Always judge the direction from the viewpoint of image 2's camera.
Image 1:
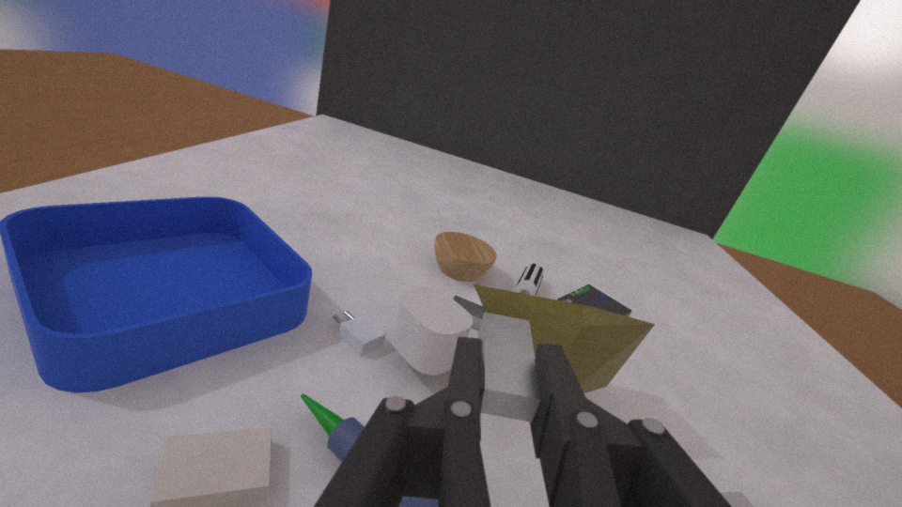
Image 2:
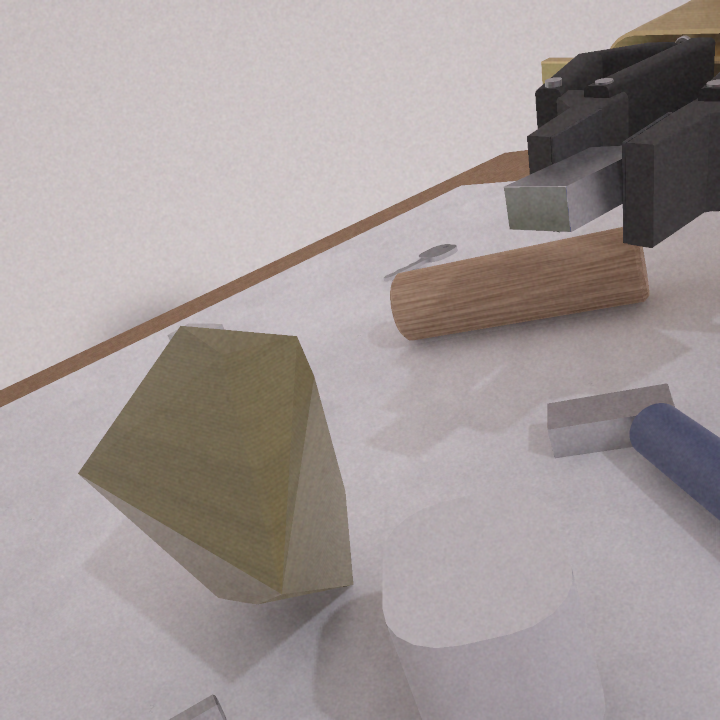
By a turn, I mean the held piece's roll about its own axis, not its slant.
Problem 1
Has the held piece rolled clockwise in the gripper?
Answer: no

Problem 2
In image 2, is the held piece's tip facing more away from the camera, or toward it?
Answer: toward
